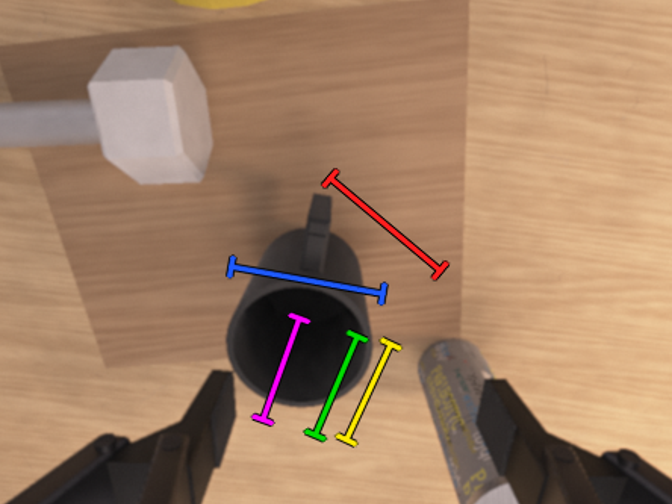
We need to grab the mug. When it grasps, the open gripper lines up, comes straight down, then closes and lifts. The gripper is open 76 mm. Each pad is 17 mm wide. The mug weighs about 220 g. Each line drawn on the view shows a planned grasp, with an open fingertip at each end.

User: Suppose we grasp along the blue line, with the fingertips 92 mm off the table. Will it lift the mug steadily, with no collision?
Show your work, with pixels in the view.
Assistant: Open fingertips: (231, 266) and (382, 293)
Way in: clear.
The fingers overlap it by 5 mm from their tips.
They meet a corner or a slope.
That's too steep for friction to hold.
Answer: No
